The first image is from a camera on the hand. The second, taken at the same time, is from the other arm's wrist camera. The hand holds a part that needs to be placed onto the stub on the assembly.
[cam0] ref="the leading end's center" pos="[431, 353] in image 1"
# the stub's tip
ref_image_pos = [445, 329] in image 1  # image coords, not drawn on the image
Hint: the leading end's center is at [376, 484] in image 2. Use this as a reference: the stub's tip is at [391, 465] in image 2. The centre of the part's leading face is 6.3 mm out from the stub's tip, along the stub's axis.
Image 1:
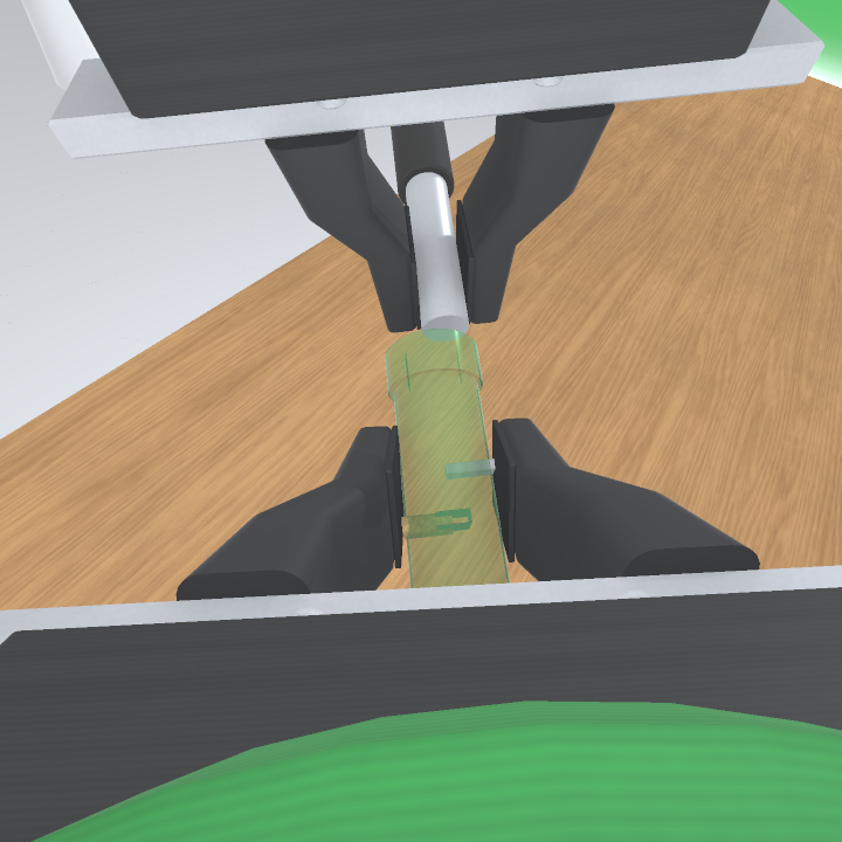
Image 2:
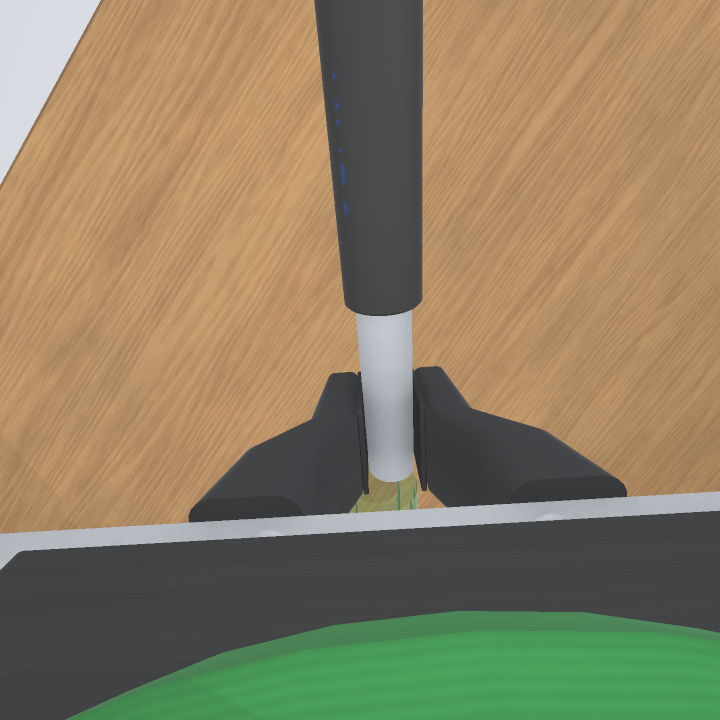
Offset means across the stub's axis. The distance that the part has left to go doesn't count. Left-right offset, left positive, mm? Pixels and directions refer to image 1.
4 mm

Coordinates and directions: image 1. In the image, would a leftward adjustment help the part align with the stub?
No

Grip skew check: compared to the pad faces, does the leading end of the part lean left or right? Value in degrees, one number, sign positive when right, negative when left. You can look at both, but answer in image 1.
-3

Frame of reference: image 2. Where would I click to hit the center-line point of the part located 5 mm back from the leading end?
[377, 497]

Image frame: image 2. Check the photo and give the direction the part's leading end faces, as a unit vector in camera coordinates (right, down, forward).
[-0.07, -0.87, -0.49]

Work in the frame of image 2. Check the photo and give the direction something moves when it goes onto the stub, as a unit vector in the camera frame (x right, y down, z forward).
[-0.07, -0.87, -0.49]

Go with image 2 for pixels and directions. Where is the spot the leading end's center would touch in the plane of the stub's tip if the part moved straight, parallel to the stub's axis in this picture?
[374, 466]

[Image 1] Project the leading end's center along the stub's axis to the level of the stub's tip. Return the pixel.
[428, 330]

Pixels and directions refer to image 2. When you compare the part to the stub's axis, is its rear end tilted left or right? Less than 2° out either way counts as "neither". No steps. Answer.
neither
